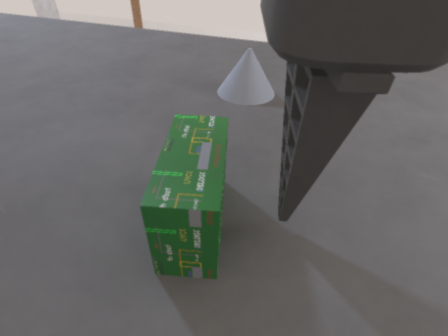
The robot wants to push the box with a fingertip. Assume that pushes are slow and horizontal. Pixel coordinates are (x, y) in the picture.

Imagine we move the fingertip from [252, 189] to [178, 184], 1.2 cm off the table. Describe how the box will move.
It slides, and turns counterclockwise by about 40° (seen from above).
